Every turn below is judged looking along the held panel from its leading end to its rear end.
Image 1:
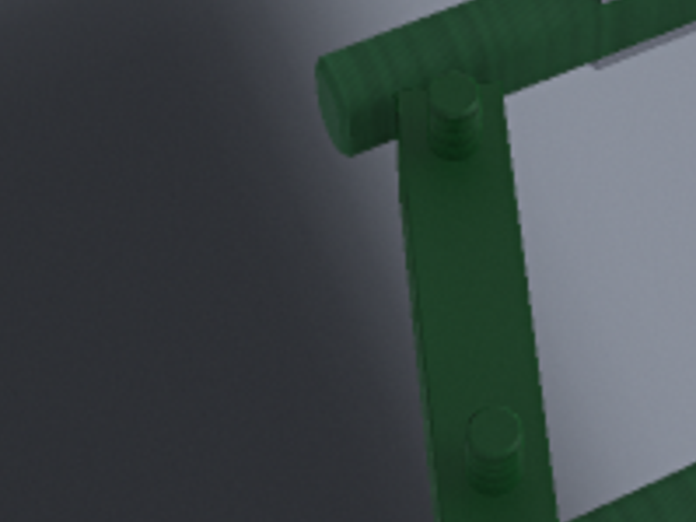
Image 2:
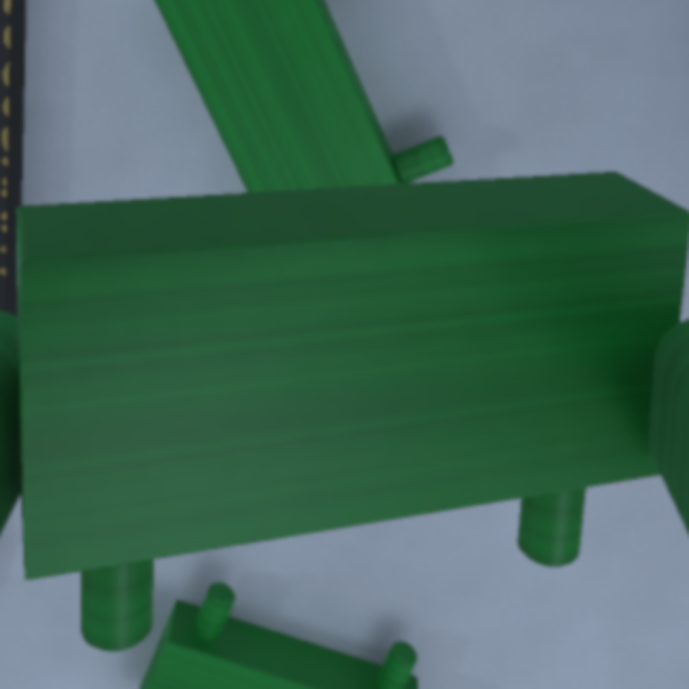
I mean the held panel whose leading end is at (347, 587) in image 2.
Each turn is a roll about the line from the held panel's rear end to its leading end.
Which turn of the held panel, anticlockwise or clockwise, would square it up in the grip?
anticlockwise
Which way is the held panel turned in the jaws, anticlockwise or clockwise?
clockwise
